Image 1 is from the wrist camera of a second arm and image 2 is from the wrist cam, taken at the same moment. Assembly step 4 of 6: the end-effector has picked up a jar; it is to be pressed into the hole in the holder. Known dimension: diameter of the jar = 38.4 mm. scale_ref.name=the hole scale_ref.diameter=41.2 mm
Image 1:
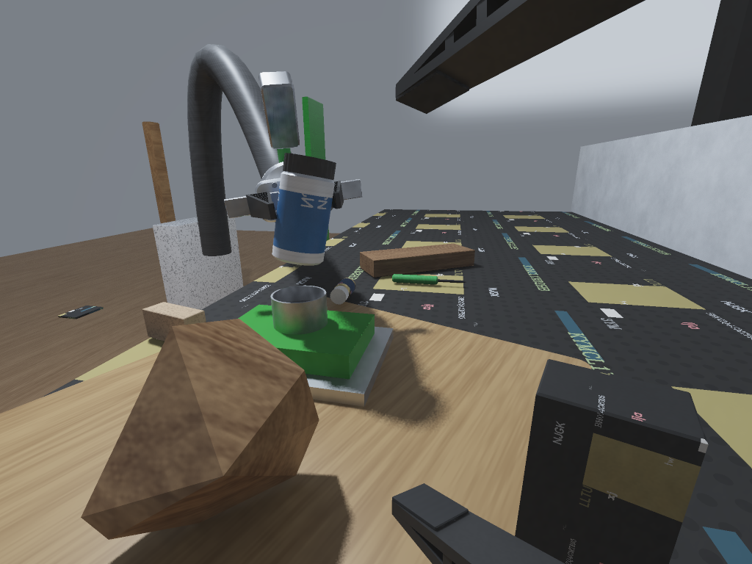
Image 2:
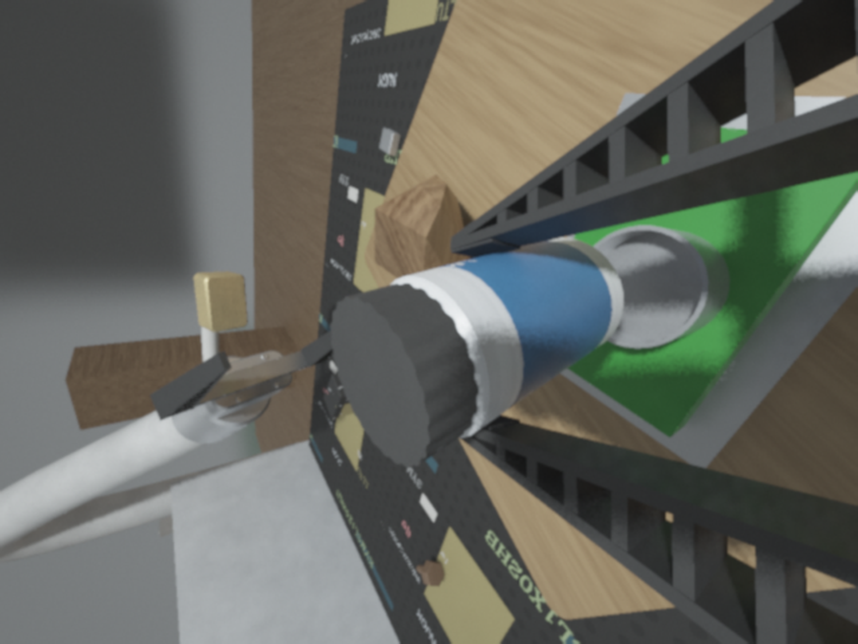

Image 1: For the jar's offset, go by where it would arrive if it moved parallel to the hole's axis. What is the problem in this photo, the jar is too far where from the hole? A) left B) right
B
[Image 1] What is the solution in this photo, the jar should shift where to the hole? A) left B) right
A
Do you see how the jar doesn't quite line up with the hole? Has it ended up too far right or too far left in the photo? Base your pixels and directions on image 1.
It's ended up too far right.
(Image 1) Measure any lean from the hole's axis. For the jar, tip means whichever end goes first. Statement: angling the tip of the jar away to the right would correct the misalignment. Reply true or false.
true
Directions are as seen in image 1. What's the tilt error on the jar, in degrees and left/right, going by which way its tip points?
11° left
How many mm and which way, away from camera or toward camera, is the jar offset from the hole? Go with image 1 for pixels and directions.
8.6 mm toward the camera.
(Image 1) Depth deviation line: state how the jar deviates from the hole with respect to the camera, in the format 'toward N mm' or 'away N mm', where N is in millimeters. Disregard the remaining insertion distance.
toward 8.6 mm
